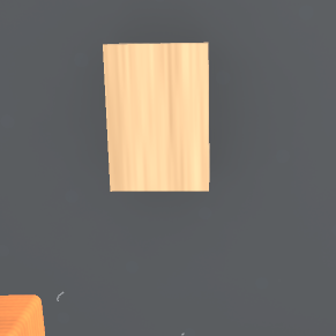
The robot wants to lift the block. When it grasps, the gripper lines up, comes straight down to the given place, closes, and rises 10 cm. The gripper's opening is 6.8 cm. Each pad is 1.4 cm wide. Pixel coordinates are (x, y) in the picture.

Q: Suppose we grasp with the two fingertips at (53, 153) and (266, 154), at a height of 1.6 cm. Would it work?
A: Yes.
